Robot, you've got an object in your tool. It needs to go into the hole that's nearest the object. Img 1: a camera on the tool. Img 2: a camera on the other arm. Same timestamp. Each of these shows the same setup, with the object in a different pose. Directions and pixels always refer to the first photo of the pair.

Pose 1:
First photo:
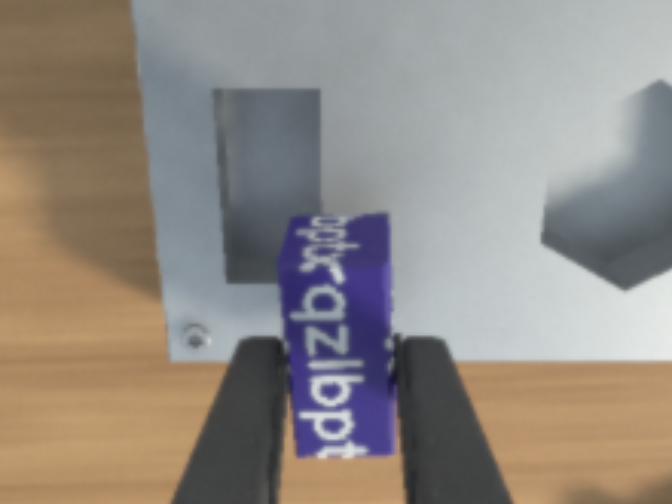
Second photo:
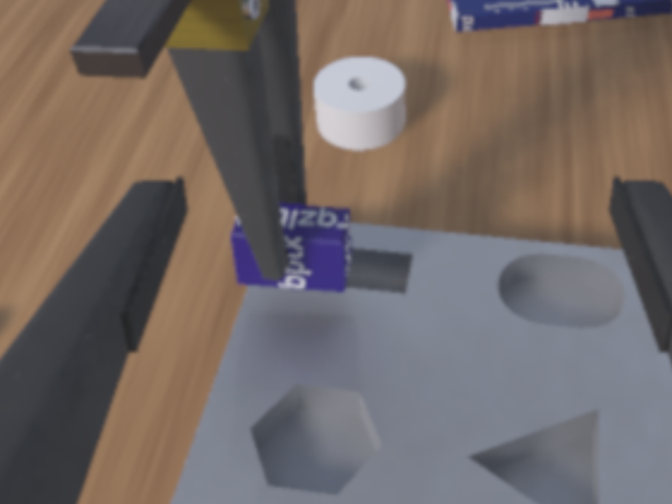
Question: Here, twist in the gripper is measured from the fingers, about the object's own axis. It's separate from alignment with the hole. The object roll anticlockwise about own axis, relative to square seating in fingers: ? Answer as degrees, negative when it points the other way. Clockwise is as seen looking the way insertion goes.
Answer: 3
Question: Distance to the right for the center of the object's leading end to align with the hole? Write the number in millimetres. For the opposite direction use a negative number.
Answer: -13.9
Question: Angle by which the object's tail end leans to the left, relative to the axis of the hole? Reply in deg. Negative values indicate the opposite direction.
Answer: 3
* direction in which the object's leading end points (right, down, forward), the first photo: [0.05, -0.47, 0.88]

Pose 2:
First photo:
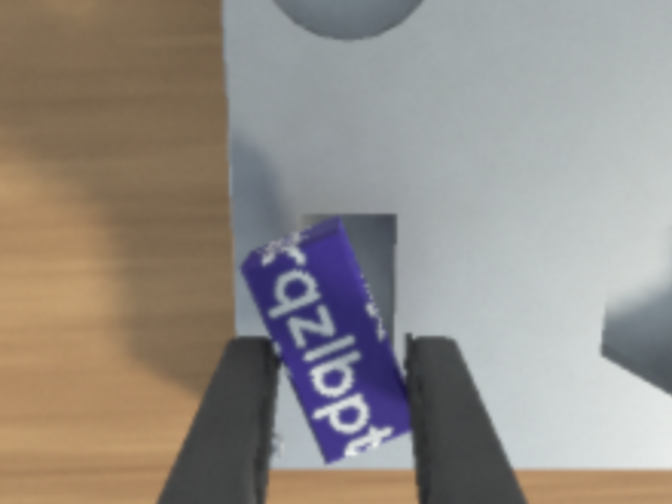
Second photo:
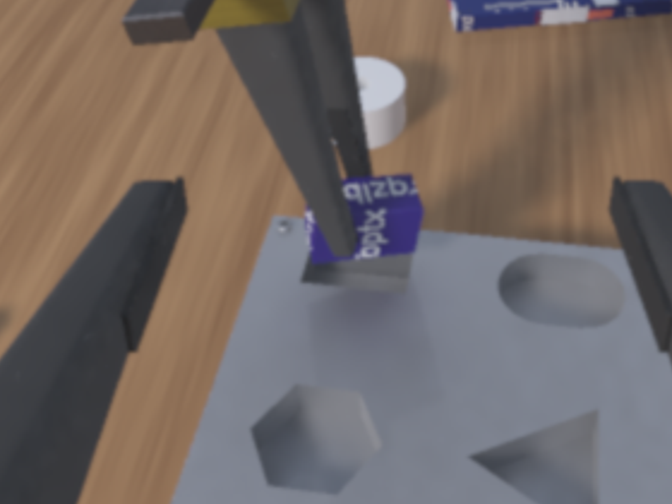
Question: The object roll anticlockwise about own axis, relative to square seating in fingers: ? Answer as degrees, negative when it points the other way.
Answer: 22
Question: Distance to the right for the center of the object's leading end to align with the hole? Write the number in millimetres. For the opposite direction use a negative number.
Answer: 2.5
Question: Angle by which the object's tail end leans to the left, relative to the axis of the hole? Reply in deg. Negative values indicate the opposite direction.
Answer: -1
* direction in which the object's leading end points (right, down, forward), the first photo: [-0.02, -0.23, 0.97]

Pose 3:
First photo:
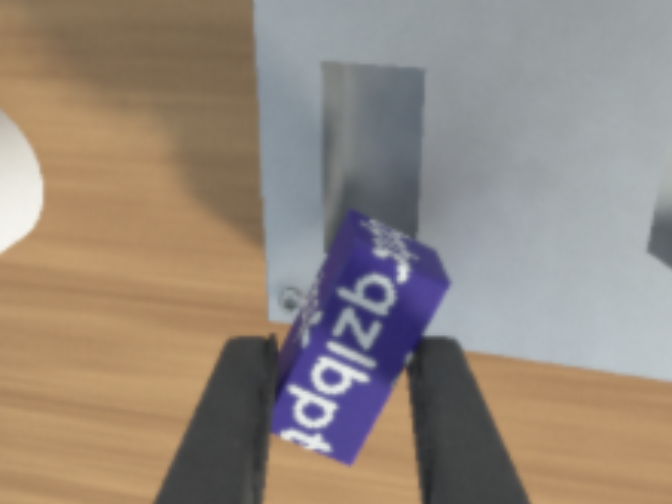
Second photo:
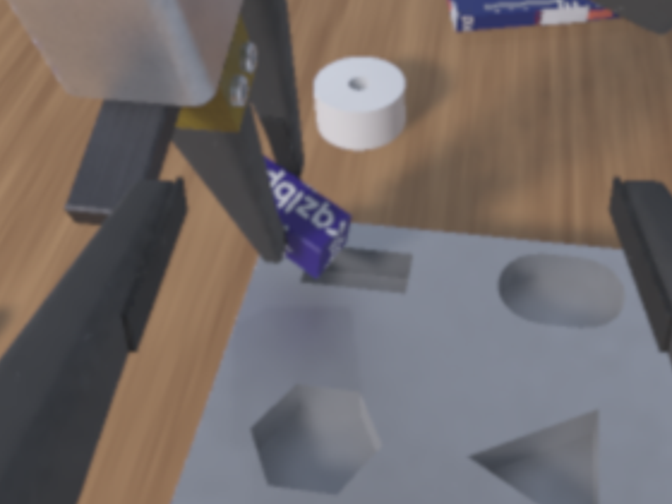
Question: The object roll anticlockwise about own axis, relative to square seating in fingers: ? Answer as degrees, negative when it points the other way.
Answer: -26
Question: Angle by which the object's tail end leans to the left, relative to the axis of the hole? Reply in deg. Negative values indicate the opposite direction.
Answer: -18
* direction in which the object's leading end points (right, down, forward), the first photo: [-0.02, -0.36, 0.93]
